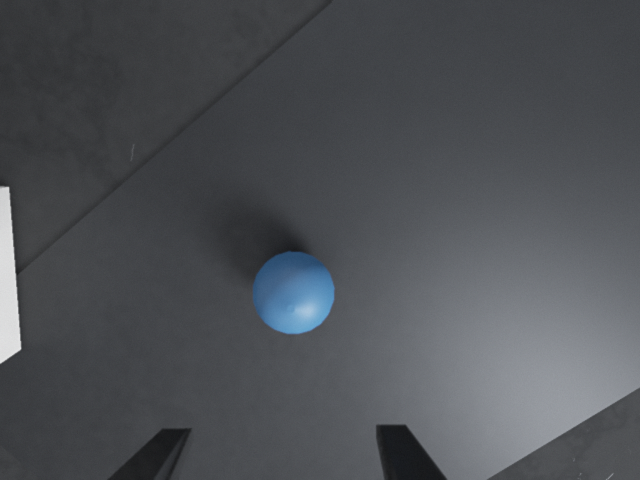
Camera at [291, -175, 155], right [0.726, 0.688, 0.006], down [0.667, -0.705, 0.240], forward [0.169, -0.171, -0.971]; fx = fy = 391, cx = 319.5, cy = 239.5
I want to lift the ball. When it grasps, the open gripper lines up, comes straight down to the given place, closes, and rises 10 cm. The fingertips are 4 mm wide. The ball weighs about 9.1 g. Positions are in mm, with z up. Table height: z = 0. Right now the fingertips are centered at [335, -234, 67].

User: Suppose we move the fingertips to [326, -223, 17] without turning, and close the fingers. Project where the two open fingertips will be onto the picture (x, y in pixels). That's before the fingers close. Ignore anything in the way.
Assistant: [234, 304] and [360, 302]

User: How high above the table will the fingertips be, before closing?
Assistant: 17 mm

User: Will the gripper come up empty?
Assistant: No

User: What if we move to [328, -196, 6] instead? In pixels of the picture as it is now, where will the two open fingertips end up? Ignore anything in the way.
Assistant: [288, 251] and [410, 249]

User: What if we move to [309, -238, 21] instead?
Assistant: [170, 308] and [301, 306]

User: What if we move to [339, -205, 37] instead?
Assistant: [289, 318] and [435, 315]
